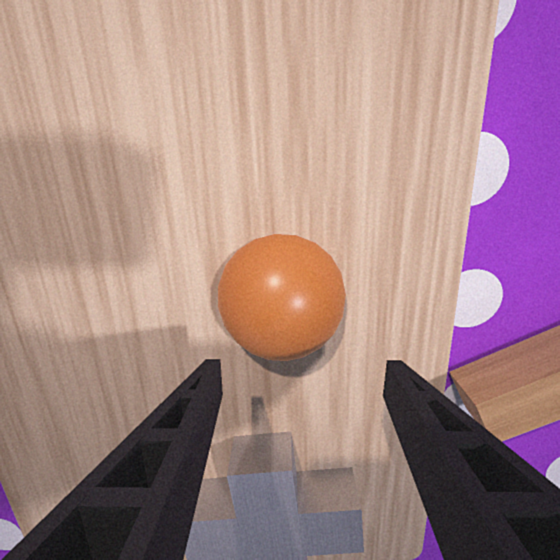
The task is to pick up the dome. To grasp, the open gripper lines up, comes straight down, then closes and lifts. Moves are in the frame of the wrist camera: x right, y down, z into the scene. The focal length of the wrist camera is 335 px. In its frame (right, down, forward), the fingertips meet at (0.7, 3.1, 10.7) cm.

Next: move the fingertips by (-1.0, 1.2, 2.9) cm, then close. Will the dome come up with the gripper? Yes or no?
No

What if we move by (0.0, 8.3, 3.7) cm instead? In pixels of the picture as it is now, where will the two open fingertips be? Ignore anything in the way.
(236, 544) and (357, 546)

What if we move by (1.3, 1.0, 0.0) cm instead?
(262, 408) and (425, 410)

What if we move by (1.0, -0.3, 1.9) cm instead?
(256, 353) and (394, 354)
